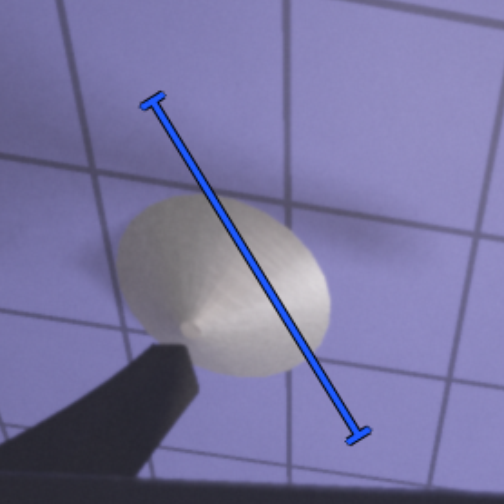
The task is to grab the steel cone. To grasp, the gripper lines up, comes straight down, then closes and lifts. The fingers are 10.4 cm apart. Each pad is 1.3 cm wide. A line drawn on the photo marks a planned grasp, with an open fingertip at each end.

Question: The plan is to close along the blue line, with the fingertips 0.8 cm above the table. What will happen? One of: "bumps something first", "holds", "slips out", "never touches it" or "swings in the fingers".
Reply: slips out
